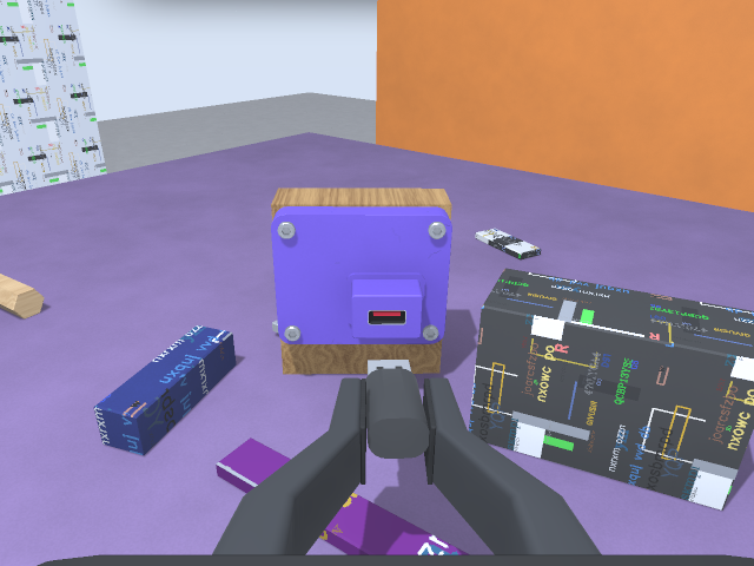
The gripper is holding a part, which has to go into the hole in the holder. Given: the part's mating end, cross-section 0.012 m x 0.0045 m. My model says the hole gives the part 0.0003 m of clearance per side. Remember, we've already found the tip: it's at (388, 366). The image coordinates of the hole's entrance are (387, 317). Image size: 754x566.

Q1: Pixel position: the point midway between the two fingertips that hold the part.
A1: (394, 405)

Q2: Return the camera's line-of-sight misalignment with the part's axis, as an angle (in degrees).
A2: 25 degrees

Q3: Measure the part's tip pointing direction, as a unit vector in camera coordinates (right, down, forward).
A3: [-0.04, -0.29, 0.96]

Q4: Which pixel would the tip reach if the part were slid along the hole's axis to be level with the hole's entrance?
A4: (383, 308)

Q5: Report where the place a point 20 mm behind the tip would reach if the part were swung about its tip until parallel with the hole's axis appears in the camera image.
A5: (391, 409)

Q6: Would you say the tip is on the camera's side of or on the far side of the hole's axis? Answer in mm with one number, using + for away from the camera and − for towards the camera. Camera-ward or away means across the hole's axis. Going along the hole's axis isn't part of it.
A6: -3

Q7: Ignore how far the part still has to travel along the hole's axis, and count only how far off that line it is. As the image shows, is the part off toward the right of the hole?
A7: No

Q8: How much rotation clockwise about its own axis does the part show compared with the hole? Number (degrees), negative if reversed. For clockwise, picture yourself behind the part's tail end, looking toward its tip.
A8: 0

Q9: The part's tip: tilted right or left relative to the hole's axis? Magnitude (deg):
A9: Left, 2 degrees

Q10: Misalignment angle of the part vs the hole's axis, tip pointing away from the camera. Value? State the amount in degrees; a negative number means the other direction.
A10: 9
